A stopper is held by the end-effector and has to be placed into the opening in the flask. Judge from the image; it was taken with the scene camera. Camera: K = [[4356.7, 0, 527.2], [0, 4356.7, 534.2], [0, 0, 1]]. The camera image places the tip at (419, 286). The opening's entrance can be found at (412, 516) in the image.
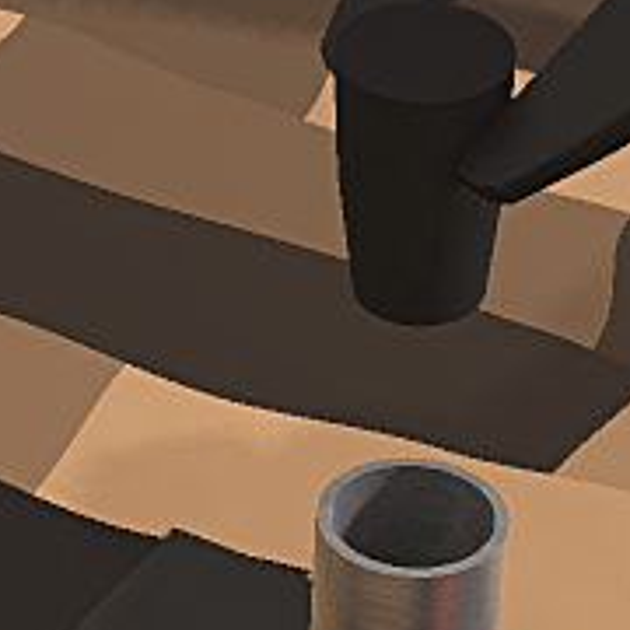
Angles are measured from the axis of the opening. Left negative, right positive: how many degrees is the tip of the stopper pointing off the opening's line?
2°

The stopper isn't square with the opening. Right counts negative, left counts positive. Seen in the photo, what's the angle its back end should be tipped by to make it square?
-2°

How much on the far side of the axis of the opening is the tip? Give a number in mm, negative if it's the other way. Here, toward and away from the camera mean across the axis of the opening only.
-0.9
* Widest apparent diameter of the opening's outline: 166 px
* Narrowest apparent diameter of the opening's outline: 102 px
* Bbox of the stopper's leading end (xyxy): [352, 247, 485, 326]
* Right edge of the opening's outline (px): (495, 521)
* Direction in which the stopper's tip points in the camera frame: [-0.04, 0.77, 0.64]
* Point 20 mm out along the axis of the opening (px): (421, 379)
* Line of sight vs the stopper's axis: 54°

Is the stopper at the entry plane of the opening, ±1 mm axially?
No
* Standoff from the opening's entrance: 33.5 mm
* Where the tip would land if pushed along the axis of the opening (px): (404, 520)
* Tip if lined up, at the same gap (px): (428, 282)
